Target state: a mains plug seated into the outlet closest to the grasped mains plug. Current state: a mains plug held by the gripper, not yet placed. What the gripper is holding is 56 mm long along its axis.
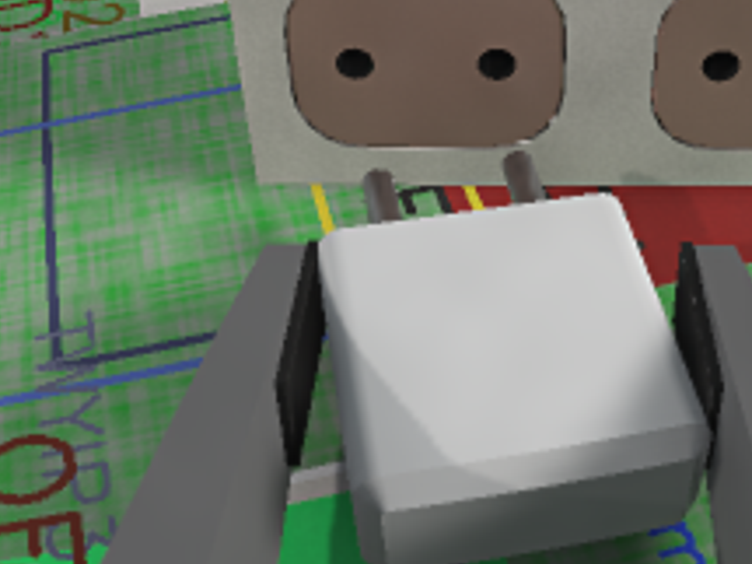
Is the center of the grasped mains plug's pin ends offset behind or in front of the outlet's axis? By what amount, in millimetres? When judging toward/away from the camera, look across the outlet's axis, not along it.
12 mm behind
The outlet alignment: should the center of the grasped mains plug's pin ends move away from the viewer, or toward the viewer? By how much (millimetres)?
12 mm toward
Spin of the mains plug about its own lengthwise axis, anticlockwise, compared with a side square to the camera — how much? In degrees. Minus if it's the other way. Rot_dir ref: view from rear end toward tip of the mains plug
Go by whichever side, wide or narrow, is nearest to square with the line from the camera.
-10
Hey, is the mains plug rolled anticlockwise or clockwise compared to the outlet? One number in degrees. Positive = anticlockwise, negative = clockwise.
0
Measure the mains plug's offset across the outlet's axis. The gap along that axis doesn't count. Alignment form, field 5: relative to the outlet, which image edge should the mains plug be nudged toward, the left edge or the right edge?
Left edge
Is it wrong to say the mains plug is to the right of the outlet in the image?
No
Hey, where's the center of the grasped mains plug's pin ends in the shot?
(447, 169)
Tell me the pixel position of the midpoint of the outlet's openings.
(425, 64)
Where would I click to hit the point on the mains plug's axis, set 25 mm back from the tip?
(482, 305)
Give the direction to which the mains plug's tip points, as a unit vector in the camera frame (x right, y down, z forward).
[-0.19, -0.62, 0.76]
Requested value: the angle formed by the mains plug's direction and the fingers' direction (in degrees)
16
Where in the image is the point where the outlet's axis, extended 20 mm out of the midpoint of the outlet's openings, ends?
(417, 162)
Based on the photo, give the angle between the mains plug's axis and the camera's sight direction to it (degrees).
42
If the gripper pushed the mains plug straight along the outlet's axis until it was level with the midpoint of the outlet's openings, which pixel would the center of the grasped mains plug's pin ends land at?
(449, 133)
